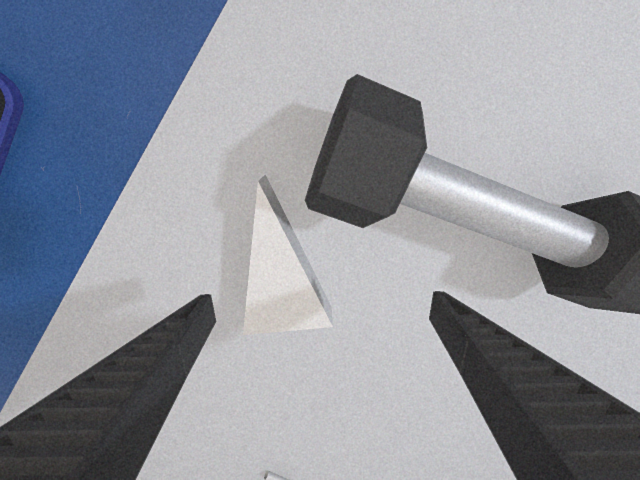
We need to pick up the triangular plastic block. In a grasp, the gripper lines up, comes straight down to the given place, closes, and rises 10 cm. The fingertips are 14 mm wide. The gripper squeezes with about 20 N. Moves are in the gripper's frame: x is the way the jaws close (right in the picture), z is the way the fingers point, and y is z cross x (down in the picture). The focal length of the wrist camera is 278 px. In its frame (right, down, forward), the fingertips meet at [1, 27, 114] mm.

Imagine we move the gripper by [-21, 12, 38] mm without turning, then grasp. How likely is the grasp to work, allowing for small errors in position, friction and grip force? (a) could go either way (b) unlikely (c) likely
a

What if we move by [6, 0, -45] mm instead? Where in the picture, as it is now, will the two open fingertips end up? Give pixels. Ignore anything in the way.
[175, 414] and [519, 410]

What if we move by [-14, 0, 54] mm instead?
[222, 252] and [373, 250]

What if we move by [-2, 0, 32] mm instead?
[232, 270] and [404, 268]

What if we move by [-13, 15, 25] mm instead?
[210, 303] and [382, 301]
